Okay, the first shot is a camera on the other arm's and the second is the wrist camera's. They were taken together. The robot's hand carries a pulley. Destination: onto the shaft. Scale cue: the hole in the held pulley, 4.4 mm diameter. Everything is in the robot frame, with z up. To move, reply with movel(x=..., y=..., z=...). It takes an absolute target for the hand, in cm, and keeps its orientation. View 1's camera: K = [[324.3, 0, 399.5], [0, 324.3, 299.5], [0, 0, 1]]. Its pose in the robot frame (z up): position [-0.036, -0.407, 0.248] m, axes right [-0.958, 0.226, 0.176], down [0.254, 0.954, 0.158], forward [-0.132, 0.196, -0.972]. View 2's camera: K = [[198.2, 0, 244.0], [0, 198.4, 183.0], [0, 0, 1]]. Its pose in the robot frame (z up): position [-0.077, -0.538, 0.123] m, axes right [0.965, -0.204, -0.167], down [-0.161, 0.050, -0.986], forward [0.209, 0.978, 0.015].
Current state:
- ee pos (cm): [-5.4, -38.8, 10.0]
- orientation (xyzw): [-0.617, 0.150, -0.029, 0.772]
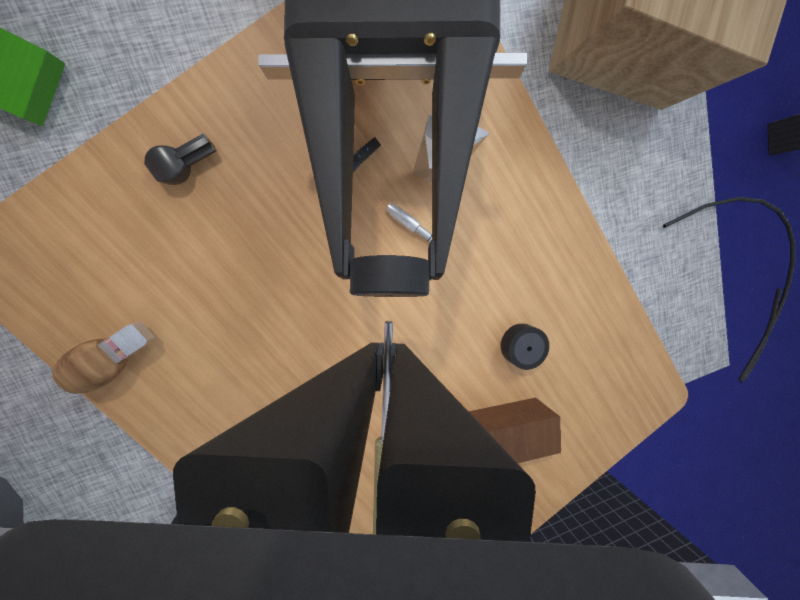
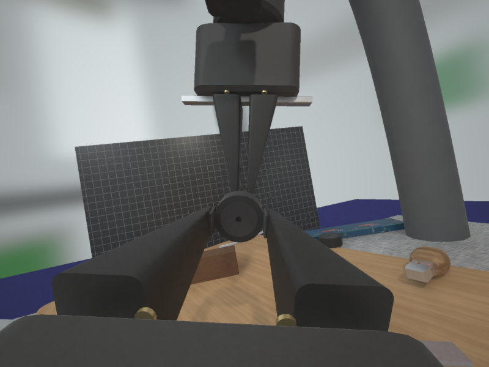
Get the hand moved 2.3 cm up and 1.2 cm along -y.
movel(x=-5.4, y=-40.0, z=12.3)

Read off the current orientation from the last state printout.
[-0.617, 0.150, -0.029, 0.772]
